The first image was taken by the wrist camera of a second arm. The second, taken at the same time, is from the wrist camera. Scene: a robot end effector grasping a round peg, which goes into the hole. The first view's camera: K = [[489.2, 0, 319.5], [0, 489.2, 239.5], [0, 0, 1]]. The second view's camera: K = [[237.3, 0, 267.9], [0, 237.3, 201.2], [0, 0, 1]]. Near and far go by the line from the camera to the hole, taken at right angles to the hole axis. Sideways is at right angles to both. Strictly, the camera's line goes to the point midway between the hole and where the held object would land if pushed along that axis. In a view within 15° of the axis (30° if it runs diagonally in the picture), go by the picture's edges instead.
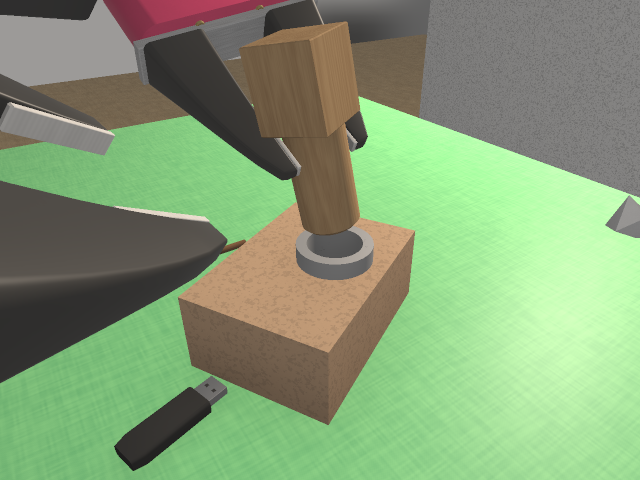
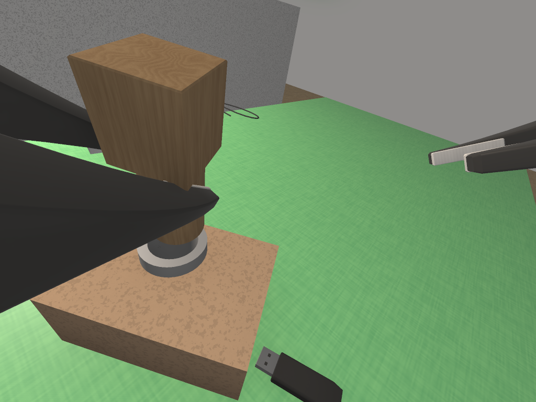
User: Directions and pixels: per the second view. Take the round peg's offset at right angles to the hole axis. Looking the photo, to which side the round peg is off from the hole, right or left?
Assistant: Right
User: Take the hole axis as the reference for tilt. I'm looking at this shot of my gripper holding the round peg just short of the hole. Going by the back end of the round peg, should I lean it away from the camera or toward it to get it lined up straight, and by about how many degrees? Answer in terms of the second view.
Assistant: Away from the camera, 10.1°
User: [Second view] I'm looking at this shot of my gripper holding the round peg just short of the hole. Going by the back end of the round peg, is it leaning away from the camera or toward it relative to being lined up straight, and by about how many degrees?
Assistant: Toward the camera, 10.1°
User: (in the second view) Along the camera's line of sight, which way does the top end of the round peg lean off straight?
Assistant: Toward the camera
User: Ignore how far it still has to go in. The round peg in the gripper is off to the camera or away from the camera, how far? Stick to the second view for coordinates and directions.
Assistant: To the camera, 2 mm.
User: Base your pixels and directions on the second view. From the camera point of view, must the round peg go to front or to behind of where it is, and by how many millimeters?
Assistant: To behind, 2 mm
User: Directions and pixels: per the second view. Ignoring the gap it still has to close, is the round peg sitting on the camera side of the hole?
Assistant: Yes
